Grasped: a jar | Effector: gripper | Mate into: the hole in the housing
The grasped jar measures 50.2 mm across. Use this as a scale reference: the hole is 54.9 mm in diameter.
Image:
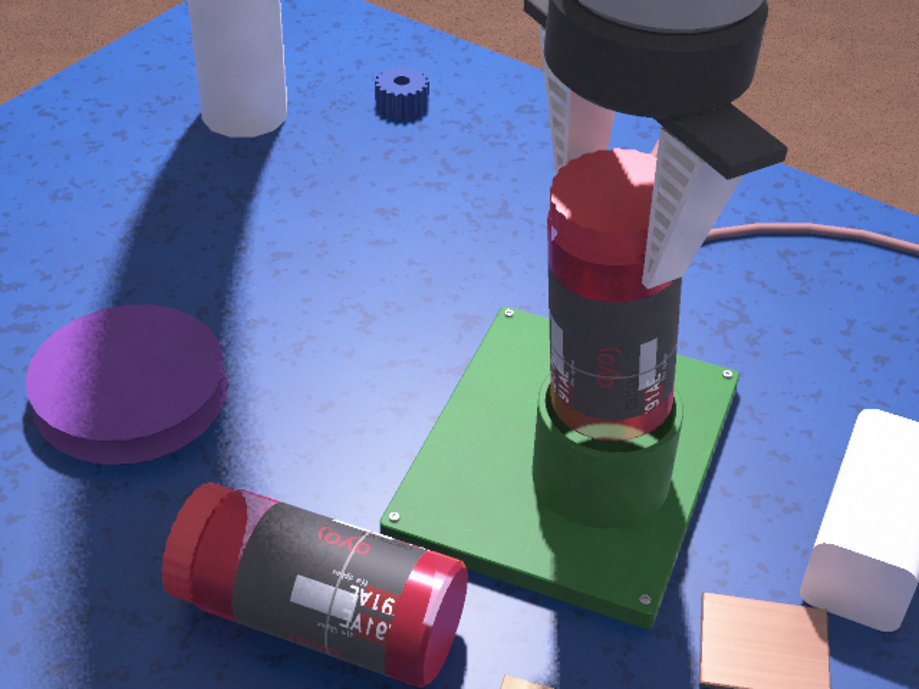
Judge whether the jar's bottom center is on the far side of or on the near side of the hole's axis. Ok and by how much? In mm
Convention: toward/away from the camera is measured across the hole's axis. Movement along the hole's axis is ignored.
Near side, 1.1 mm
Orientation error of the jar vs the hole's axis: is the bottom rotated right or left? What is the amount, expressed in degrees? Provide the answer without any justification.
Right, 4°
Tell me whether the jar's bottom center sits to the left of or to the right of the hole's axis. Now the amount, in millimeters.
Right, 0.1 mm
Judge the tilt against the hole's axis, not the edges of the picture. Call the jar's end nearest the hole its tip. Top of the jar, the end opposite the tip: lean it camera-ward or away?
Away
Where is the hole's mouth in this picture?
(610, 403)
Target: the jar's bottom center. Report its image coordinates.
(611, 398)
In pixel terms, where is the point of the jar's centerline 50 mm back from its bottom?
(613, 311)
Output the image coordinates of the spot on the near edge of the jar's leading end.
(606, 440)
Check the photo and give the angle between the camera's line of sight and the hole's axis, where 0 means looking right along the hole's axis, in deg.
45°
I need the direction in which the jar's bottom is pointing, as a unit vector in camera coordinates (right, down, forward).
[0.06, 0.70, 0.71]
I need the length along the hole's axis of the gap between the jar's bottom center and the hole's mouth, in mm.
4.4 mm
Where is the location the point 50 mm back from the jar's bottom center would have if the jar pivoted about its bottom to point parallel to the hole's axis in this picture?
(624, 308)
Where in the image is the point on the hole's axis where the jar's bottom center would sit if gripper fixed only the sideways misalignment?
(611, 396)
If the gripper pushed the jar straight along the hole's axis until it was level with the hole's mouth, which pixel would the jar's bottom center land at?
(610, 405)
